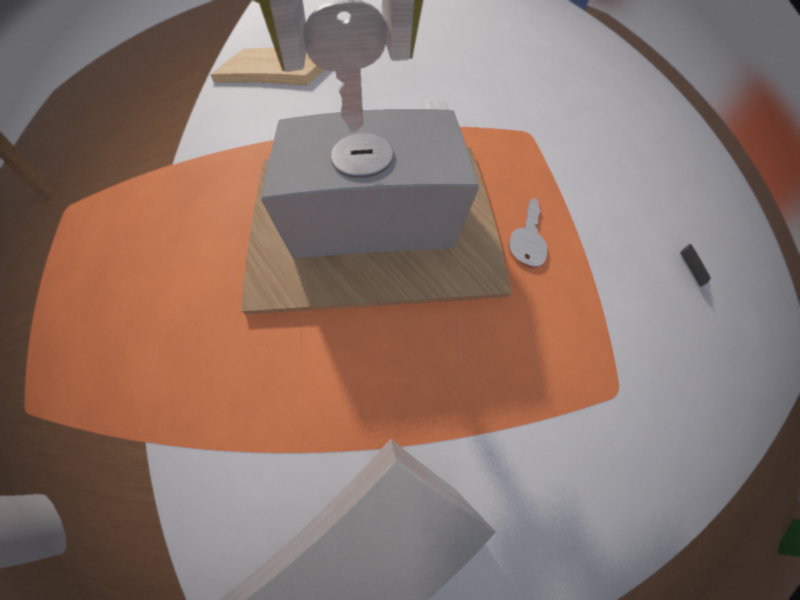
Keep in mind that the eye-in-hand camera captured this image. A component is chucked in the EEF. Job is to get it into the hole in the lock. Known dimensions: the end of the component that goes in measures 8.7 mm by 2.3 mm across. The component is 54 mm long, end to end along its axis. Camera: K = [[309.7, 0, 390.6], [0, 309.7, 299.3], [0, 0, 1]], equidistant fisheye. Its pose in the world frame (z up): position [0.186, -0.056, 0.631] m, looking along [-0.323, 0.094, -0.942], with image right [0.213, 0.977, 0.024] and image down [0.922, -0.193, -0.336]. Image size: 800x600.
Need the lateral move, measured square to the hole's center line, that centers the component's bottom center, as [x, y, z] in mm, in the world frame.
[2.4, 2.6, 0.0]

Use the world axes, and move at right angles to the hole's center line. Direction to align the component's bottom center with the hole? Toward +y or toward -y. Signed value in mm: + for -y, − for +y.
-2.6

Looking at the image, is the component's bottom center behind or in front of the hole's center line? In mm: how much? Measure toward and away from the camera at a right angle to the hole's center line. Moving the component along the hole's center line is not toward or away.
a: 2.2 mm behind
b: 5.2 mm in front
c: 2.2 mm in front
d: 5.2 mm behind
a

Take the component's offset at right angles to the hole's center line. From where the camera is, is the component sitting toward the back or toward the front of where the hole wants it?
back

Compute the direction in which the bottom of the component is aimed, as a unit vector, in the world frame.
[0.00, 0.00, -1.00]
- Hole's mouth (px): [361, 152]
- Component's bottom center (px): [352, 130]
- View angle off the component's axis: 51 deg
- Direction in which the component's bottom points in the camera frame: [-0.02, 0.34, 0.94]
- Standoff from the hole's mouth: 10.9 mm
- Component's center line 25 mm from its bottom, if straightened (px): [348, 77]
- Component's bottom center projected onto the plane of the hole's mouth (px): [354, 149]
